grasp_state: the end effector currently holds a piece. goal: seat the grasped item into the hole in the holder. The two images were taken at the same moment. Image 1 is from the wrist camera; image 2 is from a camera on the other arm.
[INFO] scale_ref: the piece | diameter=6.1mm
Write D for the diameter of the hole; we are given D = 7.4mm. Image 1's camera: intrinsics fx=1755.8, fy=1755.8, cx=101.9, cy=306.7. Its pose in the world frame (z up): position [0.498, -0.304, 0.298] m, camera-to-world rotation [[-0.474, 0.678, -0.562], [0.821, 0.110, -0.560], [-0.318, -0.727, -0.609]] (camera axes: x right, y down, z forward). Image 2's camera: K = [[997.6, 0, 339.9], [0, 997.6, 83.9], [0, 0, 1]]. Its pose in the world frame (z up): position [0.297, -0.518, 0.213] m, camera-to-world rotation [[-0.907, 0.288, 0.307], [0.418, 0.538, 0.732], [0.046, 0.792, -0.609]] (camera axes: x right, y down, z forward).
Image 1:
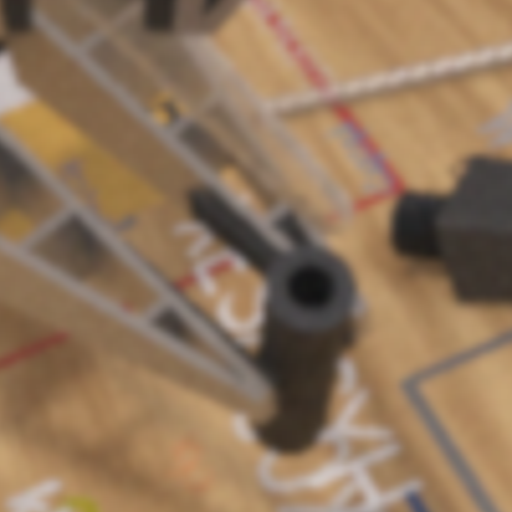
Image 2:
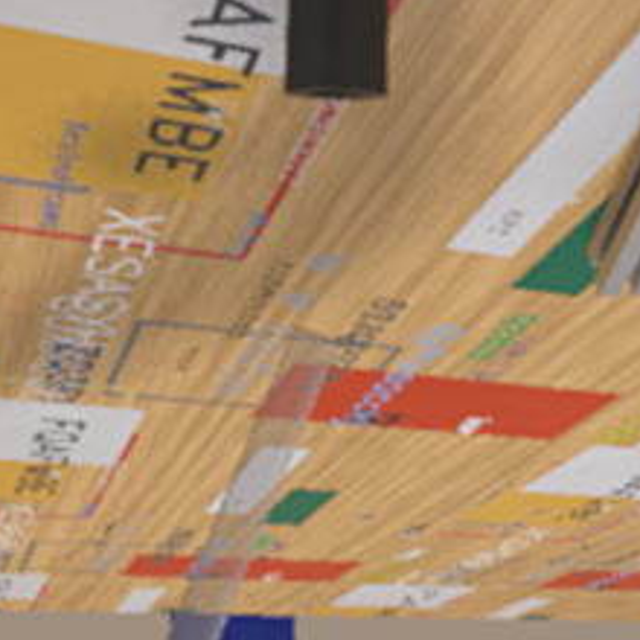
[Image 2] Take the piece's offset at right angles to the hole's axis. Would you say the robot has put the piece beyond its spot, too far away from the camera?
Yes
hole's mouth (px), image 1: (310,287)
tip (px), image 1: (330,213)
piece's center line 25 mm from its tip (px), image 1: (291,172)
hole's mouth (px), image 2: (335,95)
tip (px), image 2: (315,335)
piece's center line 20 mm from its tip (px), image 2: (255,483)
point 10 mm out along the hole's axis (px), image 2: (333,171)
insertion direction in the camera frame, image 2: [0.02, -0.99, 0.11]
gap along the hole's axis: 31 mm
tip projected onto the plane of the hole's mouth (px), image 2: (321,96)
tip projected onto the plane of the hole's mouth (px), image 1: (313,307)
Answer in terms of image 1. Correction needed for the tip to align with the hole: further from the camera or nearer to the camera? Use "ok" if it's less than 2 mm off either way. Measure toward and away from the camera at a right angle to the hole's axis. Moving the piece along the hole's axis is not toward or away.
further
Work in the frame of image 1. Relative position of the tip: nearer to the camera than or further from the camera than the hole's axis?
nearer
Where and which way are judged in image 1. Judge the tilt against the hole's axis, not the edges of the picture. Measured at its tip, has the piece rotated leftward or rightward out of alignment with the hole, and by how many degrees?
Rightward, 12°
